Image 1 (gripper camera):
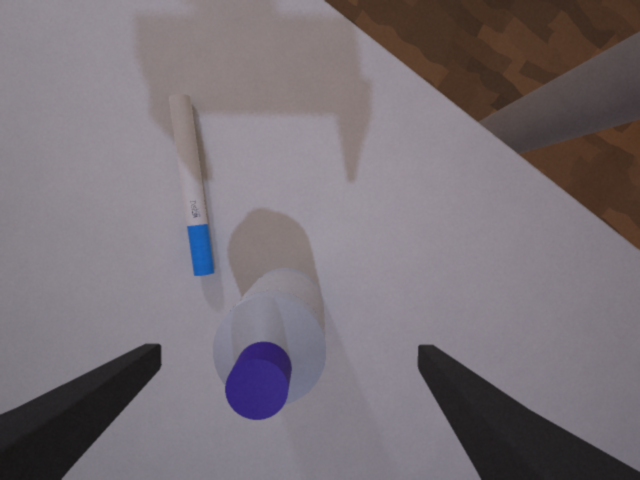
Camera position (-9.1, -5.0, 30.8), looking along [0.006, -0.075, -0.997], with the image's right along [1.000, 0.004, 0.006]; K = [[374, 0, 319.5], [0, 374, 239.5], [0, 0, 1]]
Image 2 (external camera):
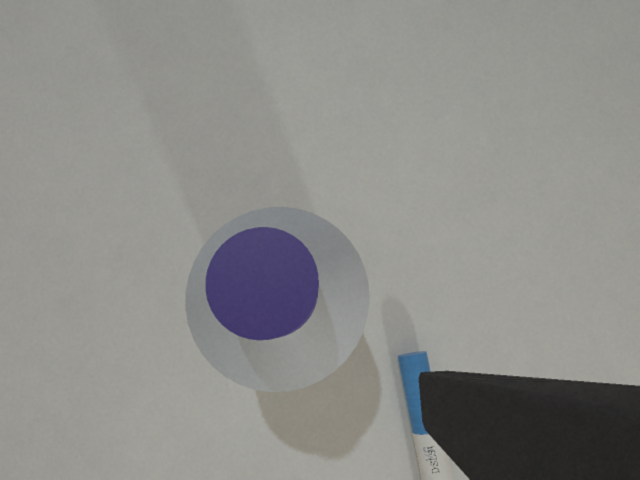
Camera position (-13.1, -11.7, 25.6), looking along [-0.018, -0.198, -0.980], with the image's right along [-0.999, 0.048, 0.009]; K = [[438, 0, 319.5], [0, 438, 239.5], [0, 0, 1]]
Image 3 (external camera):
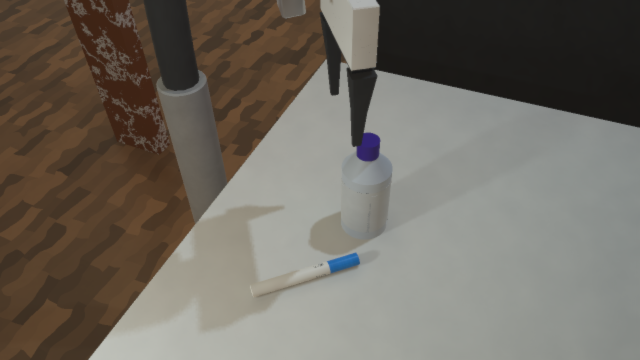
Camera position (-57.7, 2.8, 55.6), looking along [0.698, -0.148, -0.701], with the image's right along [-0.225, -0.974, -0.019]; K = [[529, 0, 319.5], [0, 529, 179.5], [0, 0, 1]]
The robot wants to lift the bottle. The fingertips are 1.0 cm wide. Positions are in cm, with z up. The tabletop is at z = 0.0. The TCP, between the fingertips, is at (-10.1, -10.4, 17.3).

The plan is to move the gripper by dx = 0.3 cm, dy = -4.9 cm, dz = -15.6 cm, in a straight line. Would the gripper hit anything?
Yes.
